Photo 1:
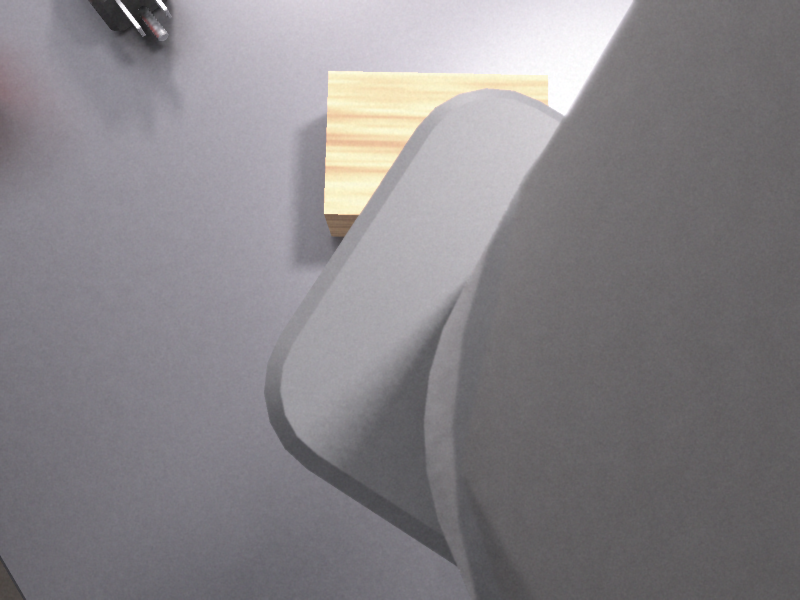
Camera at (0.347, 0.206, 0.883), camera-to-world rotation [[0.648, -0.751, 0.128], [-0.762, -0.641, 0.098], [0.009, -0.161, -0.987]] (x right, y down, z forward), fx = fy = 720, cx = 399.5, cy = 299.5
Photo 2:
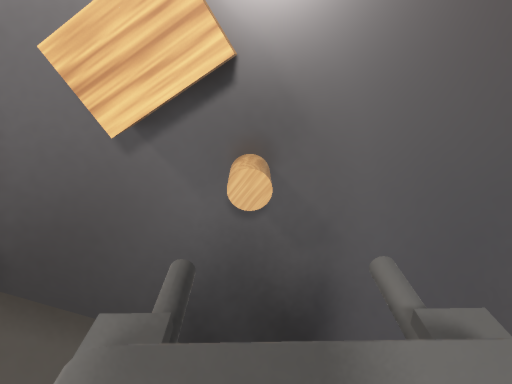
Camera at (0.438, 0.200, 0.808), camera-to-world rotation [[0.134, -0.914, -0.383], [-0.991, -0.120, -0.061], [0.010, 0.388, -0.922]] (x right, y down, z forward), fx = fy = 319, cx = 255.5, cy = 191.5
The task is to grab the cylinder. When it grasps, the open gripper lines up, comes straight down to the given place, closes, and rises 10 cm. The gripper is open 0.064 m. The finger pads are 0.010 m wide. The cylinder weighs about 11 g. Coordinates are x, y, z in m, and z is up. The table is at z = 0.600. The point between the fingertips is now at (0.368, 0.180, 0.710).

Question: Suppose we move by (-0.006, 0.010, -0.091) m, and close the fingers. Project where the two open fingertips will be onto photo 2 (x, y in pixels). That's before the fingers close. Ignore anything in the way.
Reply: (202, 187) and (303, 186)

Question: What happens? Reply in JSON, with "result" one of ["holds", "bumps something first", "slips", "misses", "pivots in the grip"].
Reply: {"result": "holds"}
